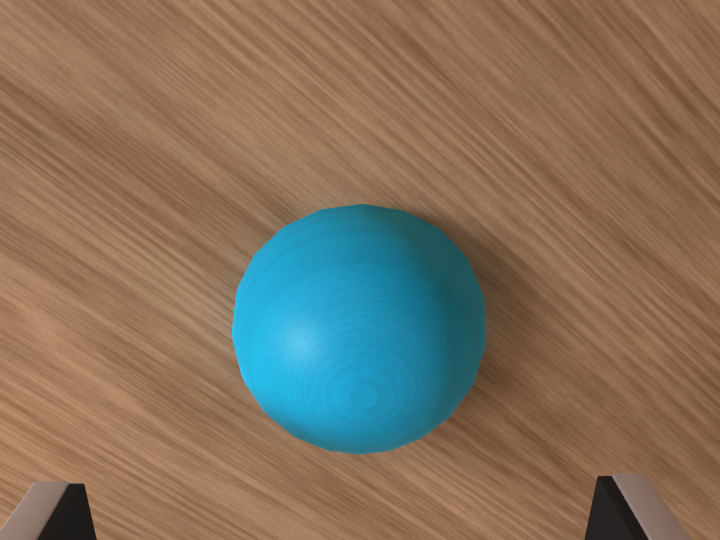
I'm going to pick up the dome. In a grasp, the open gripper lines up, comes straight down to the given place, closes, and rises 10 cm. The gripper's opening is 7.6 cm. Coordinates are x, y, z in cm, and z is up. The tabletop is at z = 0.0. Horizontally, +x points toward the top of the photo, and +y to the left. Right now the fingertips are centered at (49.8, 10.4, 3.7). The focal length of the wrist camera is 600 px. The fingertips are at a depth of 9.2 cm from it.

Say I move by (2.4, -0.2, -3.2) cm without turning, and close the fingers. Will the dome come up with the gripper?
Yes.
